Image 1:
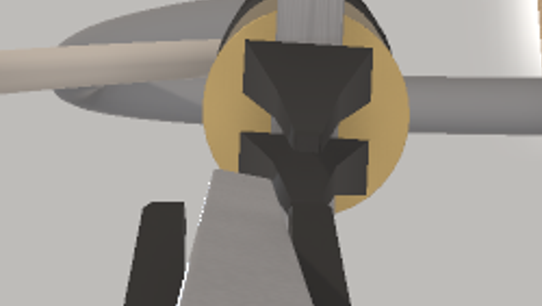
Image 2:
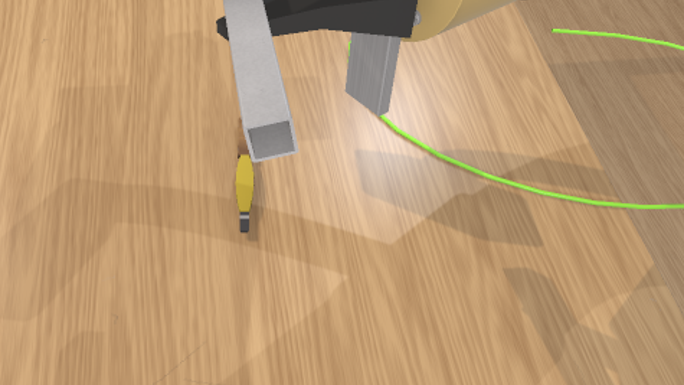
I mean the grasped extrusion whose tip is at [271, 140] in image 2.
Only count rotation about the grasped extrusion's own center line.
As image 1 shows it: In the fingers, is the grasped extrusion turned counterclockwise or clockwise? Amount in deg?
11° clockwise
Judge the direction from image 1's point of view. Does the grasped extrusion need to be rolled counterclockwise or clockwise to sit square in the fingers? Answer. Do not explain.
Counterclockwise
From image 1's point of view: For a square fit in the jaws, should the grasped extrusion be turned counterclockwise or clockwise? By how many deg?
11° counterclockwise
